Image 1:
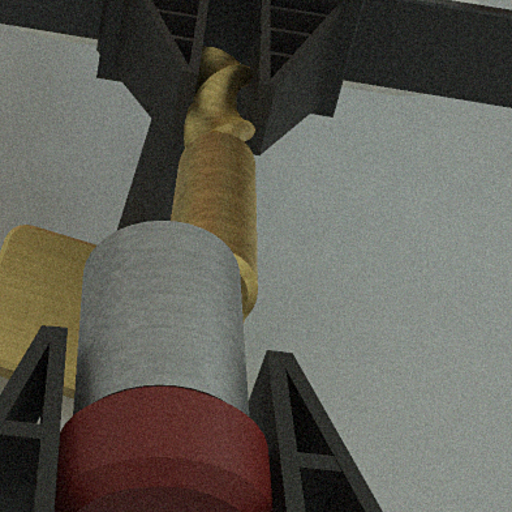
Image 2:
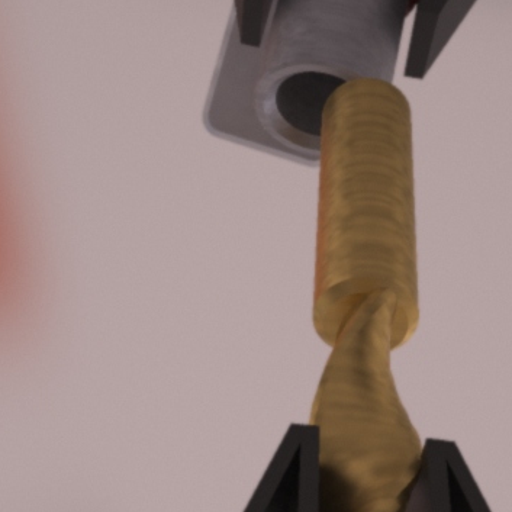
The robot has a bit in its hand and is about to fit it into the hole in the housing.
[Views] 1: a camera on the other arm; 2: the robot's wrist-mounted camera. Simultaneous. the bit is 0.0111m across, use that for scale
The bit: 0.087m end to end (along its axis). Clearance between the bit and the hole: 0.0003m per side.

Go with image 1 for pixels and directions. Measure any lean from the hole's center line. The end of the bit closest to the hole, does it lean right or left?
It leans left.
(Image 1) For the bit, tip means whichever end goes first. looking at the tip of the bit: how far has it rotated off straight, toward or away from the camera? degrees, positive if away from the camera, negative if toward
-16.6°
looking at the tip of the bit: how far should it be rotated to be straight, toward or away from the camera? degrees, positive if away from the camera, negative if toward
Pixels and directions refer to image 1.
+16.6°
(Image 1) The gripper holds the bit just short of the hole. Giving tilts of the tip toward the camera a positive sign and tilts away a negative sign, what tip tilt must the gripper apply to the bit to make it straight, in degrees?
-16.6°
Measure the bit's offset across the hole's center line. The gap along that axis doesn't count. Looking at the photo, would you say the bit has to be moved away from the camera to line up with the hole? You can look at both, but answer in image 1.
No
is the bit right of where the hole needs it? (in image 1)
yes
